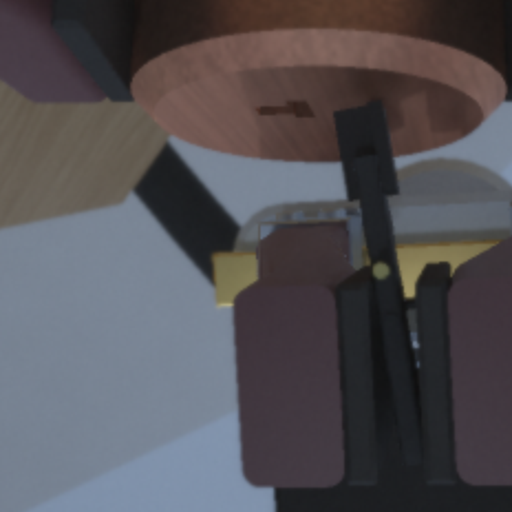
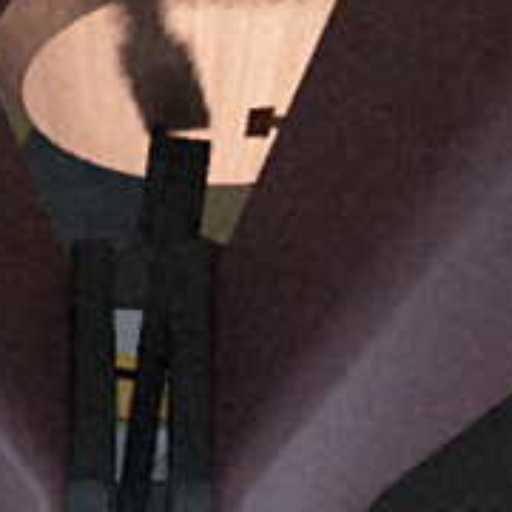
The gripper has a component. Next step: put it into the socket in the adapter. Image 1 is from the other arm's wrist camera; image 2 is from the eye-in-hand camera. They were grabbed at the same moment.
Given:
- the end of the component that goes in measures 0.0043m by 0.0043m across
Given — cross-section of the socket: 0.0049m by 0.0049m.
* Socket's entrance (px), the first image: [283, 110]
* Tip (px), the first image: [358, 108]
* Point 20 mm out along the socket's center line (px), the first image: [280, 337]
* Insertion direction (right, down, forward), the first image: [0.01, -0.98, 0.18]
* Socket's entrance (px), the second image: [281, 122]
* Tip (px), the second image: [181, 143]
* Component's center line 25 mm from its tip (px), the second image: [135, 487]
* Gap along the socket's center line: 1 mm
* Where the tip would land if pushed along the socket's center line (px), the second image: [181, 133]
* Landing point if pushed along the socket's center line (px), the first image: [358, 101]
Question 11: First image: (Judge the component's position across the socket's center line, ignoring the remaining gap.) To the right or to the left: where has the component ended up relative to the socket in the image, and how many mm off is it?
To the right, 7 mm
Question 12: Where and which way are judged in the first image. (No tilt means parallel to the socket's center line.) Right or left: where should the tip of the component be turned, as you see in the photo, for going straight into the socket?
right
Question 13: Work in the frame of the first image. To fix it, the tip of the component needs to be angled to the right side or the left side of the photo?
It needs to be angled to the right side.
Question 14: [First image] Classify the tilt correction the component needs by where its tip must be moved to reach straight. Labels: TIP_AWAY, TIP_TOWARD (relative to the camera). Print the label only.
TIP_AWAY
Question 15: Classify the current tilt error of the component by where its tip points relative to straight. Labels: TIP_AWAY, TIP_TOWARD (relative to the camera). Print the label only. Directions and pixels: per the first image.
TIP_TOWARD
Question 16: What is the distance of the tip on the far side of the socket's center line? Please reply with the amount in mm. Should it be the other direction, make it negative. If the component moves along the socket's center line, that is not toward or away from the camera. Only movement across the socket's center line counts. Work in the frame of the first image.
-3
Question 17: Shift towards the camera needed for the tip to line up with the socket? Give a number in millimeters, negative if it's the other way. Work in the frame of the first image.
-3
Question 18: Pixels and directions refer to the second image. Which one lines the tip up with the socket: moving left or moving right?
Right
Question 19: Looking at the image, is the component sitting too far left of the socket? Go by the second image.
Yes
